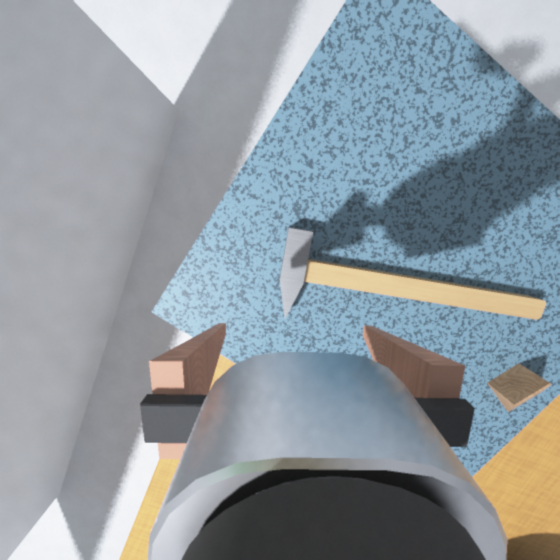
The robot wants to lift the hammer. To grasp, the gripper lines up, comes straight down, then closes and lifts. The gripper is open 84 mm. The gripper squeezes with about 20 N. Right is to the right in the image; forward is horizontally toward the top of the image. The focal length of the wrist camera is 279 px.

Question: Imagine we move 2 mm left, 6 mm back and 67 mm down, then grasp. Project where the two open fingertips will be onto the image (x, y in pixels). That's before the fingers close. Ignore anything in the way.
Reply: (238, 303) and (337, 305)

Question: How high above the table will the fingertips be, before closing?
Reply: 27 mm

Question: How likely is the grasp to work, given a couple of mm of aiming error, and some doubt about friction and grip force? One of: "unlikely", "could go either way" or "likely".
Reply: unlikely

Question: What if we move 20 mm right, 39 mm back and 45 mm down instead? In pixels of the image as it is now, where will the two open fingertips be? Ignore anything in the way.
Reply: (264, 351) and (368, 352)

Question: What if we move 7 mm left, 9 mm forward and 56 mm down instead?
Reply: (230, 289) and (335, 291)
